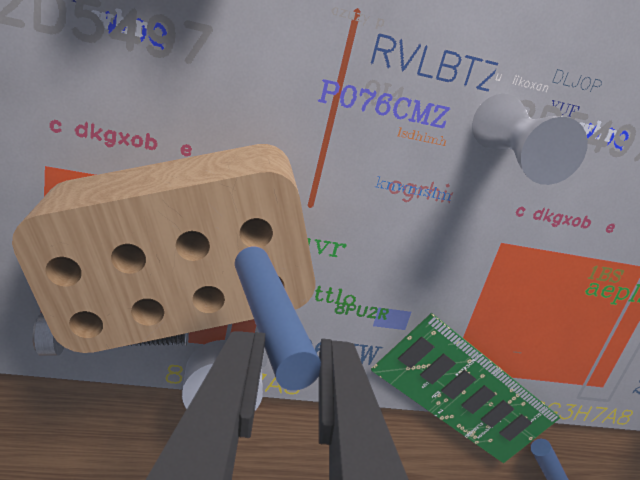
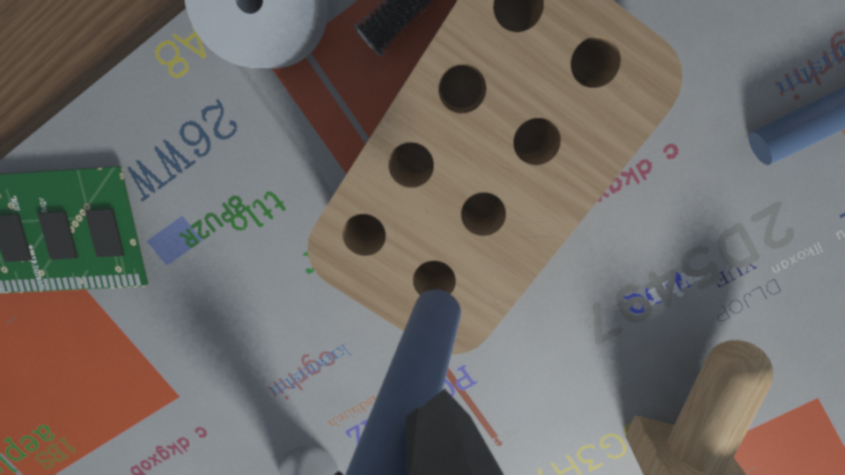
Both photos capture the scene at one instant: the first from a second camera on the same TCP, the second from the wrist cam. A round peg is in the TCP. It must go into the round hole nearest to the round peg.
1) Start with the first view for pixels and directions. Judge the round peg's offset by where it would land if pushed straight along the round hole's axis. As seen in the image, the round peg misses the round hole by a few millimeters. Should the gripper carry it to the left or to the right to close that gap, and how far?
To the right, 2 mm
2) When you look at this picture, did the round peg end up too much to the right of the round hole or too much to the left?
left
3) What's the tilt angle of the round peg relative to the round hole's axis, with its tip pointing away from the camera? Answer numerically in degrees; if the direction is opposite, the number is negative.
-1
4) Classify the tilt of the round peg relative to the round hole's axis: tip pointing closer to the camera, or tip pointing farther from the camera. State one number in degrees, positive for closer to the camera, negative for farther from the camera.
+1
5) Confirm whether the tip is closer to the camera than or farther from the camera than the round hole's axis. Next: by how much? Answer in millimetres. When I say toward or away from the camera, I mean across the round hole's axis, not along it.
0 mm
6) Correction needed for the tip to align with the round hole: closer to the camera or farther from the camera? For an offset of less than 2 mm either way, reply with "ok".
ok
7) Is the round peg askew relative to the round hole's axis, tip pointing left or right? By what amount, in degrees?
Left, 10°
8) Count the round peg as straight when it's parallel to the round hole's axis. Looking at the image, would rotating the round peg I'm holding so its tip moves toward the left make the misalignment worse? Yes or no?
Yes
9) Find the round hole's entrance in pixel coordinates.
(256, 233)
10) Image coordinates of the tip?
(251, 262)
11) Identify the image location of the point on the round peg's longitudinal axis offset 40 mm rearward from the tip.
(291, 353)
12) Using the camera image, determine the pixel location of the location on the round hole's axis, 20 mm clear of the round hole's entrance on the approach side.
(258, 264)
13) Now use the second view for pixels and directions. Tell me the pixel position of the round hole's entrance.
(434, 280)
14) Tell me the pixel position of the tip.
(437, 310)
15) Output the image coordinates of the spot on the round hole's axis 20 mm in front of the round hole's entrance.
(430, 318)
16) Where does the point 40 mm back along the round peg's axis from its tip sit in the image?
(385, 469)
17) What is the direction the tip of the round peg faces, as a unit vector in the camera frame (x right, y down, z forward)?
[0.19, -0.39, 0.90]
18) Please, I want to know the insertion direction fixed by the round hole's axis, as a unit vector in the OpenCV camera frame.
[0.05, -0.29, 0.96]
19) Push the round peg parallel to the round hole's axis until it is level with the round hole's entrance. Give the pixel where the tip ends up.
(439, 276)
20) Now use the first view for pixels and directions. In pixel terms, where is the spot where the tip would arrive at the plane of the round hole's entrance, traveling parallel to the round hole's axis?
(250, 233)
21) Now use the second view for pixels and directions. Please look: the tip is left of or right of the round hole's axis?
Right
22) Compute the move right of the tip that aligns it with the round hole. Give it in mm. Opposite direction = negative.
-1
